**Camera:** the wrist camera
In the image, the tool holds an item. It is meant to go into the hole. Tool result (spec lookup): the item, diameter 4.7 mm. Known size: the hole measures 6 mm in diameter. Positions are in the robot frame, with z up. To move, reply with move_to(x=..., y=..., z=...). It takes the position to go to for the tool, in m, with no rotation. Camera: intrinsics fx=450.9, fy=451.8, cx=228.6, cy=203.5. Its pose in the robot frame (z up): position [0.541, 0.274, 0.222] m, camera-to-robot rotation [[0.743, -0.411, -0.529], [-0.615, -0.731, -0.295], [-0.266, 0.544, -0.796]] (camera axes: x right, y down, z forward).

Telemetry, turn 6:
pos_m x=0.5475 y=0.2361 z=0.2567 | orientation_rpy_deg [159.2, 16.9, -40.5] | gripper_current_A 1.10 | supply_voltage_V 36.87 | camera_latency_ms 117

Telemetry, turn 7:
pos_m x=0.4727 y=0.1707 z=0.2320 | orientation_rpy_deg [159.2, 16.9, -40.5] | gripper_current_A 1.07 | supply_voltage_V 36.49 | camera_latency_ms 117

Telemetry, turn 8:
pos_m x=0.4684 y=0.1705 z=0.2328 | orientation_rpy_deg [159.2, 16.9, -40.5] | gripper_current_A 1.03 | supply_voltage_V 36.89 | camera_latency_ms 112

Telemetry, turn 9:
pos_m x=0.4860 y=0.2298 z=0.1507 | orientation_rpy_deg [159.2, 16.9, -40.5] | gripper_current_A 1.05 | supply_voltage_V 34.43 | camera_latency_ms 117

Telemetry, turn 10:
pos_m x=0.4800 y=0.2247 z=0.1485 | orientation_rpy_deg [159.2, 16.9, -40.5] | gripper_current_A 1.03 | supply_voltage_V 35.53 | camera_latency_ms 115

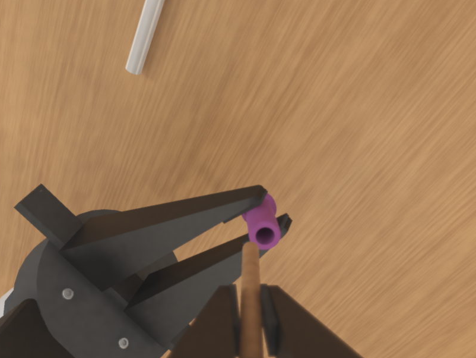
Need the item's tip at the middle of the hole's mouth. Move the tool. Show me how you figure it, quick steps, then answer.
Now at x=0.4800 y=0.2247 z=0.1485
Move by x=0.0009 y=-0.0030 z=-0.0088
x: 0.4800 + 0.0009 = 0.4809
y: 0.2247 - 0.0030 = 0.2217
z: 0.1485 - 0.0088 = 0.1397
So: move_to(x=0.4809, y=0.2217, z=0.1397)
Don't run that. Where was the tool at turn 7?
x=0.4727 y=0.1707 z=0.2320
